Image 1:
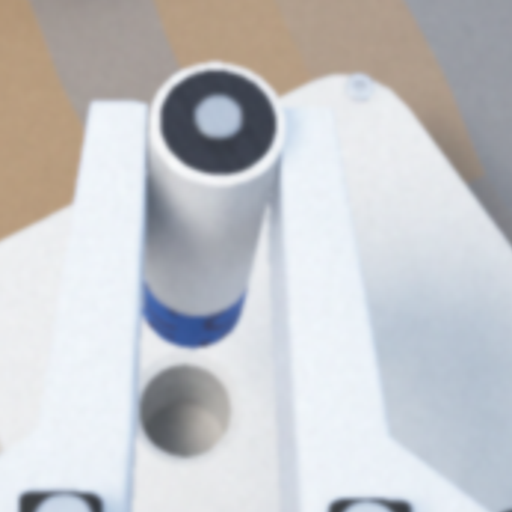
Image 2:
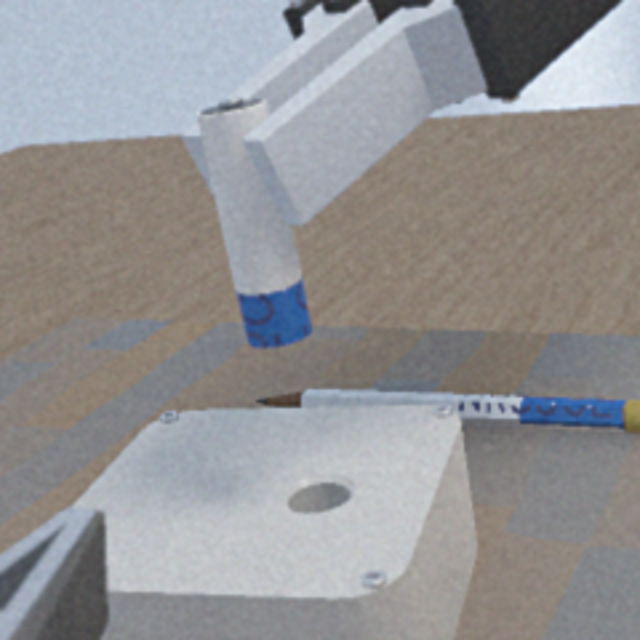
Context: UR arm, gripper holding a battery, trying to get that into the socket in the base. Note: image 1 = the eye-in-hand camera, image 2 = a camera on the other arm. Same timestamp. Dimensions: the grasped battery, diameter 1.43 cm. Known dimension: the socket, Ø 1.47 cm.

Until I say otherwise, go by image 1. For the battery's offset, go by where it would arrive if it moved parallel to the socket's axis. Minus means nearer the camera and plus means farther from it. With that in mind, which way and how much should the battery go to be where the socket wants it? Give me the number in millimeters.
-2.0 mm
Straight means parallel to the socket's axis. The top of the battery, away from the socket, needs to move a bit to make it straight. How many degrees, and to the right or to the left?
2° to the left
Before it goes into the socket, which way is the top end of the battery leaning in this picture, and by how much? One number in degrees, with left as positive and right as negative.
-2°
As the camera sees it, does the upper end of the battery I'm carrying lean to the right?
Yes
